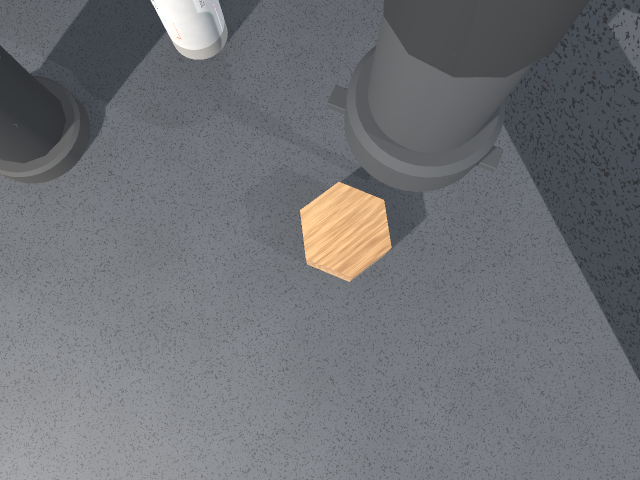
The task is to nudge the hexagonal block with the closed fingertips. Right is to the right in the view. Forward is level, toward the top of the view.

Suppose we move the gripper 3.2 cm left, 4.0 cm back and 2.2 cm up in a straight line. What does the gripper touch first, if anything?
The hexagonal block
